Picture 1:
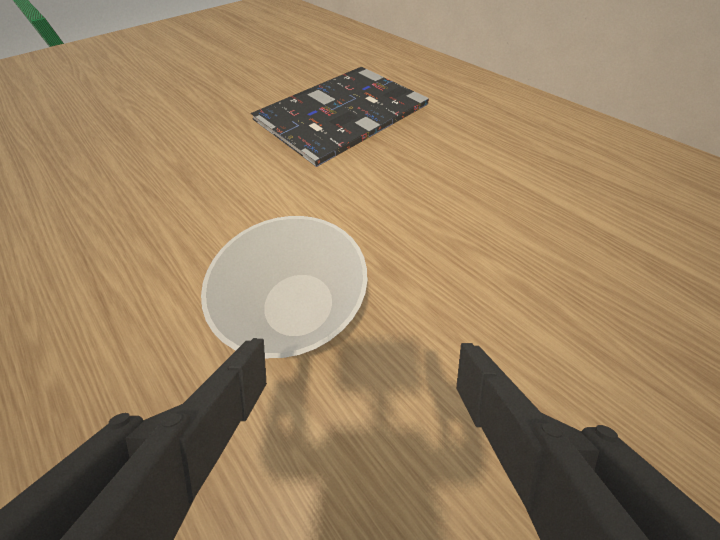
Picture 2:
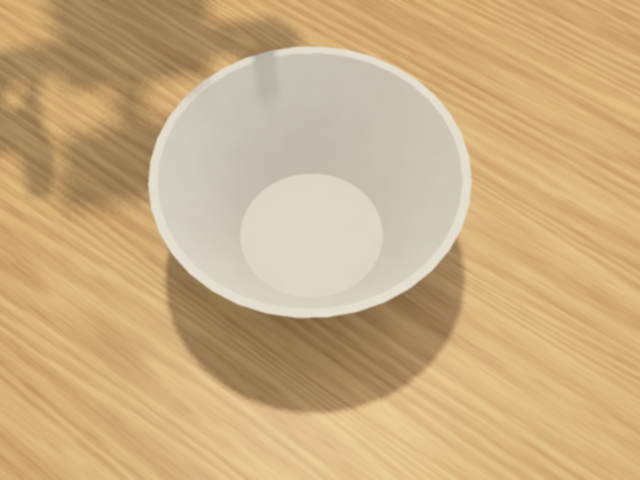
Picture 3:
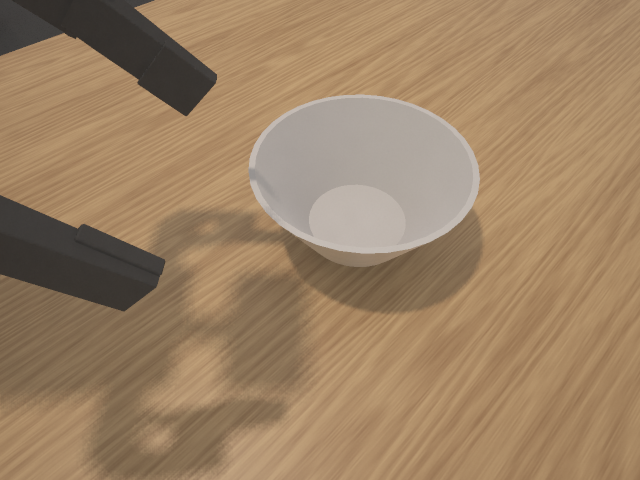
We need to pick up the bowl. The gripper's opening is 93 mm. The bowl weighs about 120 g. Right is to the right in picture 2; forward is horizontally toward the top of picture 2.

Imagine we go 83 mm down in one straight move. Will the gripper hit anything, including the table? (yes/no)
no
